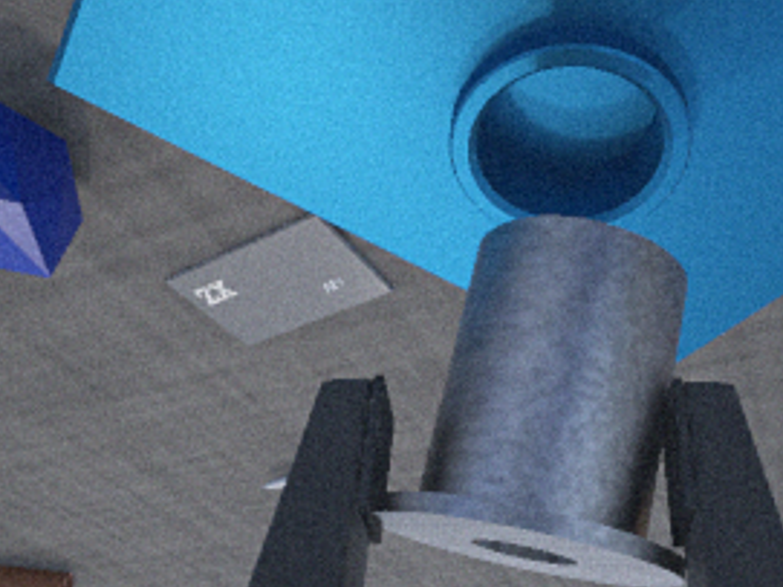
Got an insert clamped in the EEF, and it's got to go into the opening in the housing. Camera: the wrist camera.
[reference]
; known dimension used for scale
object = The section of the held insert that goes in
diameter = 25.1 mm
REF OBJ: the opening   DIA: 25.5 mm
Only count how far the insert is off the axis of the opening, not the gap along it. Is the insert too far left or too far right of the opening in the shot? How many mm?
Right, 0.9 mm
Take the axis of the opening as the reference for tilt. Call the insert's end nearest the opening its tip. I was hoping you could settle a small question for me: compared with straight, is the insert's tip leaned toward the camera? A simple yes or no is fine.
Yes
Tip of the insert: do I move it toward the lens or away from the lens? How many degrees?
Away from the lens, 16°
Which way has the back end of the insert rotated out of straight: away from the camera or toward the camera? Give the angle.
Away from the camera, 16°
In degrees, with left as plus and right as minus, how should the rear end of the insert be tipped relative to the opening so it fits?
-12°
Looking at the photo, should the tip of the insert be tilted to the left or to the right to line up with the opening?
To the left.
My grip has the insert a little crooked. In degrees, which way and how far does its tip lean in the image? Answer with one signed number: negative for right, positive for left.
-12°
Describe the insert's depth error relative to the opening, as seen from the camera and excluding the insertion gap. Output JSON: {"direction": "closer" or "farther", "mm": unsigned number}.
{"direction": "closer", "mm": 0.9}
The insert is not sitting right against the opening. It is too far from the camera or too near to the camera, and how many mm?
Too near to the camera, by 0.9 mm.
